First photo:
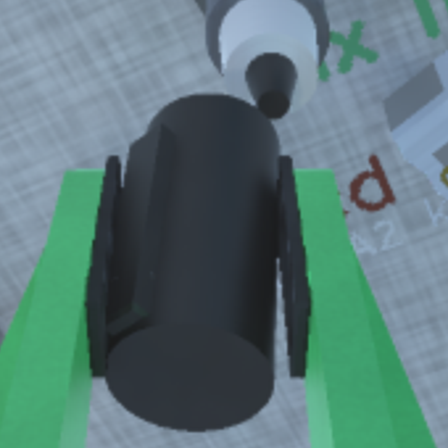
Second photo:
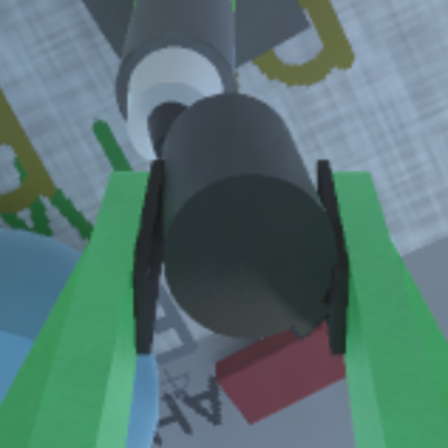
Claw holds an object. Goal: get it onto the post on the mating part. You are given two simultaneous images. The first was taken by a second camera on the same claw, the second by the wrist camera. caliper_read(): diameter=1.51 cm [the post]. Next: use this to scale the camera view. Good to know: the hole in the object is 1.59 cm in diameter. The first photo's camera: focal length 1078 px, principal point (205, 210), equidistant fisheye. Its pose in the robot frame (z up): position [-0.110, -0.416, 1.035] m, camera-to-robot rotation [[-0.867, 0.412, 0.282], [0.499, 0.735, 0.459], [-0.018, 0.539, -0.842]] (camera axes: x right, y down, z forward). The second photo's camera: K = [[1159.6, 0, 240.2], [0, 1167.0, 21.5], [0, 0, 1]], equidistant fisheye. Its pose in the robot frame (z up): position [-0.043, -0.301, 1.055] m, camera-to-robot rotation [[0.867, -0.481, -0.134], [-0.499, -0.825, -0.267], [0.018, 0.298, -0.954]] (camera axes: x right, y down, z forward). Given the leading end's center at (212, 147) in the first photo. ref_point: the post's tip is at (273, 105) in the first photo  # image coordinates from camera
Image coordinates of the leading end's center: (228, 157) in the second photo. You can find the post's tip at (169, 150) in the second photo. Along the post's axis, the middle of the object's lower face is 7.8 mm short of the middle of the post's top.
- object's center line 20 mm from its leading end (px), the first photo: (201, 253)
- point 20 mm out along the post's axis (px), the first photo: (279, 181)
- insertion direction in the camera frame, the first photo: [0.02, -0.54, 0.84]
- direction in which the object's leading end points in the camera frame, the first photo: [0.07, -0.66, 0.75]
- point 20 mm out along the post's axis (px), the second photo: (163, 214)
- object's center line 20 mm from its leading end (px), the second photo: (238, 202)
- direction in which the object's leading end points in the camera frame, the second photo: [-0.07, -0.15, 0.99]
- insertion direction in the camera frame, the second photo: [-0.02, -0.30, 0.95]
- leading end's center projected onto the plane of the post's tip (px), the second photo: (228, 134)
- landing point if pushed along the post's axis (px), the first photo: (212, 119)
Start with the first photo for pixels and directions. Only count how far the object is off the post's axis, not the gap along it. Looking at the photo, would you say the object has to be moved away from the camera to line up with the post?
No
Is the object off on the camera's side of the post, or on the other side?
the other side
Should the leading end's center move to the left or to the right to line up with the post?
right
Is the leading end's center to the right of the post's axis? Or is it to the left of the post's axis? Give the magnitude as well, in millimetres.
8.3 mm left
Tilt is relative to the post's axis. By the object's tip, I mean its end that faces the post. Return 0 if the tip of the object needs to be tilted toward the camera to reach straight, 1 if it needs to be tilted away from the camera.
1
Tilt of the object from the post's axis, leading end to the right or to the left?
right
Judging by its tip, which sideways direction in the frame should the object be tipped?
Left
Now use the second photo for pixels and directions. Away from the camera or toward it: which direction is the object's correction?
Away from the camera.
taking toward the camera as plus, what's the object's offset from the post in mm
+2.7 mm
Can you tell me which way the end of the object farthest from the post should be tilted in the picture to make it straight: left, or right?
Left
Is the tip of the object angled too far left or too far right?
Too far left
